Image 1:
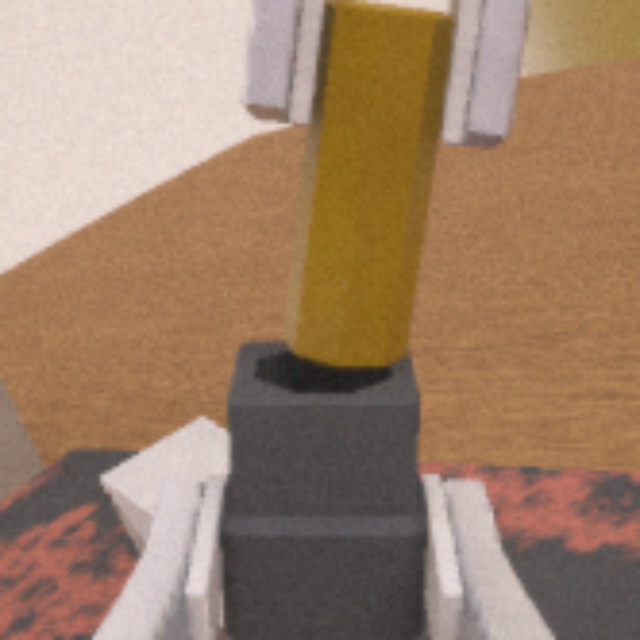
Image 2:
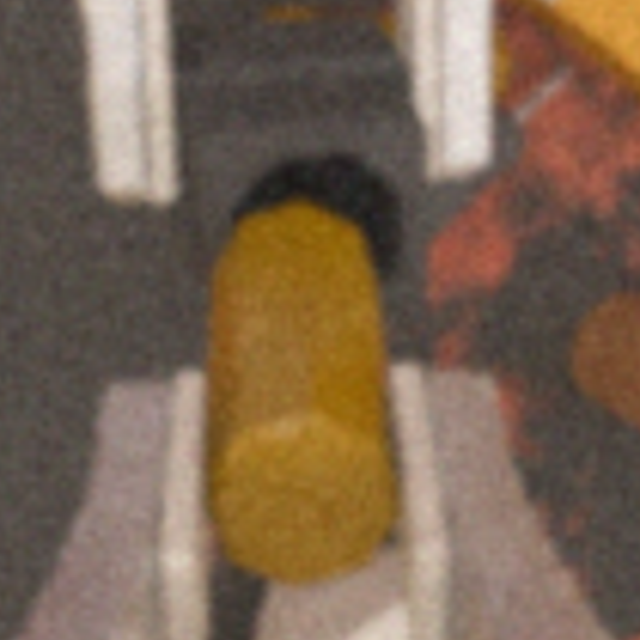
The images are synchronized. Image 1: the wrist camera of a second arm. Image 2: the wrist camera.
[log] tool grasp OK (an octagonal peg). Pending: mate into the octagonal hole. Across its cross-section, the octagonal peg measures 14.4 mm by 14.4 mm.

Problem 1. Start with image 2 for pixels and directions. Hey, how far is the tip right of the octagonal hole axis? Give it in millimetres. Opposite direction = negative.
-3.3

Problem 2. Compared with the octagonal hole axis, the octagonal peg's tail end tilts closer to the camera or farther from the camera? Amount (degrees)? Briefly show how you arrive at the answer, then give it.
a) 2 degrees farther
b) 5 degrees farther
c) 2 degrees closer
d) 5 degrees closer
Tip at [295, 273]
30 mm back along its center line: [300, 424]
If it were straight, that would be at [344, 424]
The difference has a component of 12.8 px closer to the camera
At about 10.62 px/mm, that's 12.8 / 10.62 = 1.2 mm
Its tail end leans asin(1.2 / 30) = 2° that way, so its tip points farther from the camera
=> c

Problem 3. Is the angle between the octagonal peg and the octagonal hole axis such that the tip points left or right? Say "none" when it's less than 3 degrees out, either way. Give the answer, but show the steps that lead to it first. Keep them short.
Tip at [295, 273]
30 mm back along its center line: [300, 424]
If it were straight, that would be at [344, 424]
The difference has a component of 41.3 px left
At about 12.3 px/mm, that's 41.3 / 12.3 = 3.4 mm
Its tail end leans asin(3.4 / 30) = 7° that way, so its tip points right
=> Right

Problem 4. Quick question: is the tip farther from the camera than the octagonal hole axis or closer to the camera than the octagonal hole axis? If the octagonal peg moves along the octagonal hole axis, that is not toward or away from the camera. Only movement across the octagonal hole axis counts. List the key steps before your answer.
Image 2: tip at [295, 273], octagonal hole at [317, 234]
Image 1: tip at [343, 352], octagonal hole at [323, 368]
Let g be the gap along the axis, d the offset away from image 2's camera, and s the offset to the right in image 2
s ≈ -3.3 mm
In image 2 it looks 2.8 mm out along the axis: 0.41 g + 0.91 d + 0.02 s = 2.8
In image 1 it looks 2.1 mm out along the axis: 0.94 g + 0.32 d - 0.09 s = 2.1
Solving: g = 1.0 mm, d = 2.7 mm
=> Farther
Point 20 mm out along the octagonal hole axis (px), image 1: [323, 207]
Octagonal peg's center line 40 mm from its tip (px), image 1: [386, 29]
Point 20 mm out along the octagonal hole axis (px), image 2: [351, 324]
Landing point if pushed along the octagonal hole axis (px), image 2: [293, 269]
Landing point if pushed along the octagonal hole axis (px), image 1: [343, 359]
